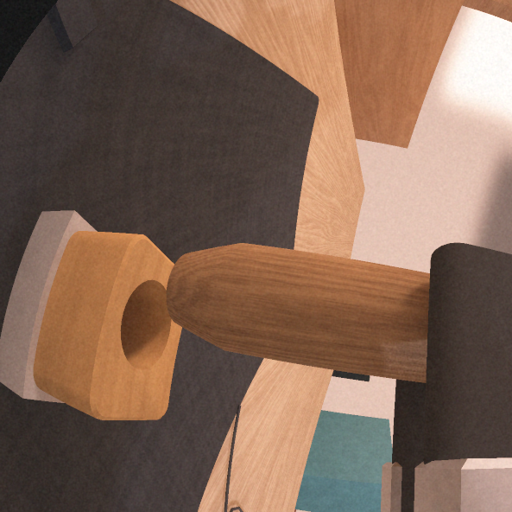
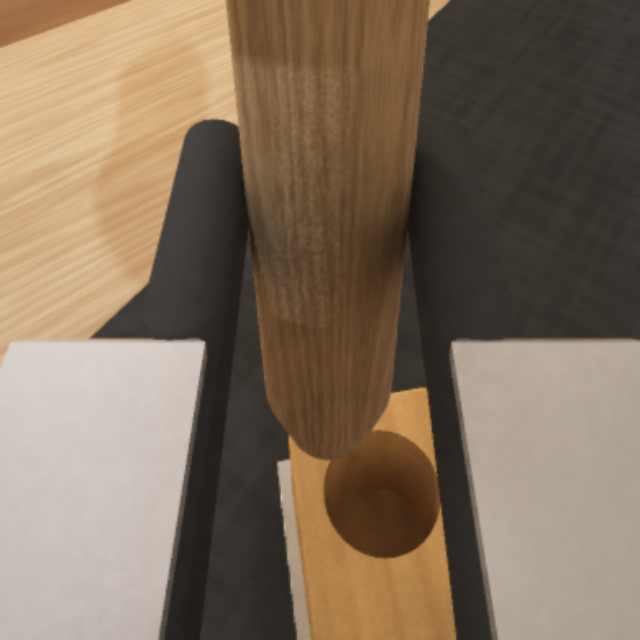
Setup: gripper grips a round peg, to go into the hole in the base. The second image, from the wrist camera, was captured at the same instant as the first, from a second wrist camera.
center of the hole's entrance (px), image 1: (148, 325)
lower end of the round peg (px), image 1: (186, 289)
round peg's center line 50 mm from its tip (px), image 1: (401, 324)
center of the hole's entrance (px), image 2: (381, 490)
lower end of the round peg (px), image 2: (328, 416)
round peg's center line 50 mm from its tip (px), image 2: (328, 249)
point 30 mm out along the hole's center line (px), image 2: (389, 413)
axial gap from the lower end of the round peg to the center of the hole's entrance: 15.7 mm
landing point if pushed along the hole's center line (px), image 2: (328, 454)
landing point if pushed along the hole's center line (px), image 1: (139, 281)
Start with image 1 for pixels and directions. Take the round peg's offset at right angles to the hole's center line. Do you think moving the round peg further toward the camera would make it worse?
Yes
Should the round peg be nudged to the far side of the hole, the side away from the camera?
Yes
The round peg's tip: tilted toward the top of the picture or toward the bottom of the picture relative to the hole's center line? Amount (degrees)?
0.0°
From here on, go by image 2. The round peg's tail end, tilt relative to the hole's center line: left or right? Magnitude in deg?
0.0°
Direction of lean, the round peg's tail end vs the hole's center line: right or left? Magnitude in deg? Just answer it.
0.0°
